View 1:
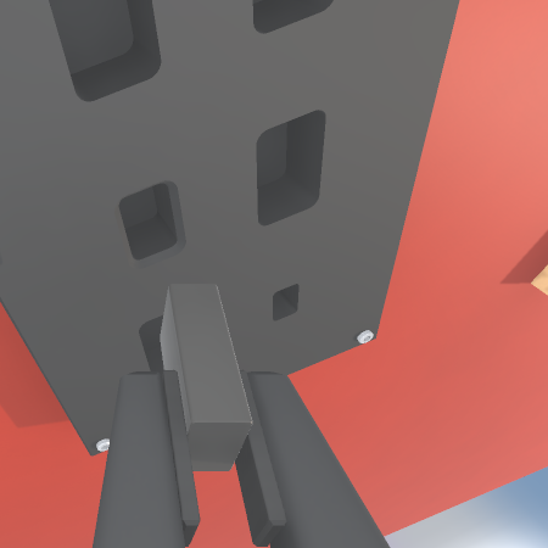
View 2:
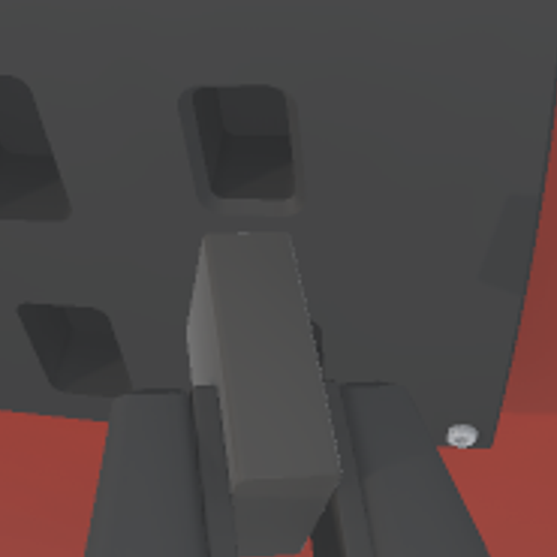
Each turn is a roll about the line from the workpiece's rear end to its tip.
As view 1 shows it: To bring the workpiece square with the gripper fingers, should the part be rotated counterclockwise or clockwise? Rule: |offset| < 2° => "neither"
neither
